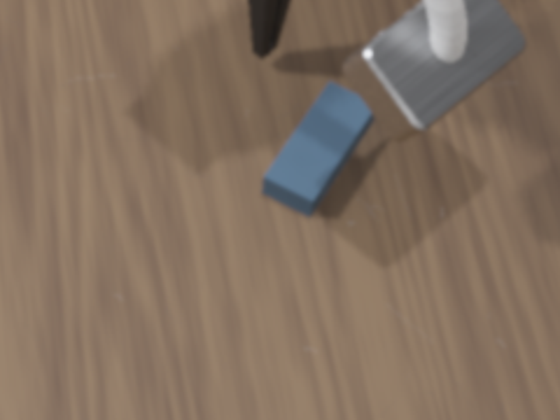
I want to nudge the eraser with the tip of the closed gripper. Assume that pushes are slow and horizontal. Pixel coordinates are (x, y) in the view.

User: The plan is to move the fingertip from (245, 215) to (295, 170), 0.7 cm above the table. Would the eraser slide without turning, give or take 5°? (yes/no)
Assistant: yes
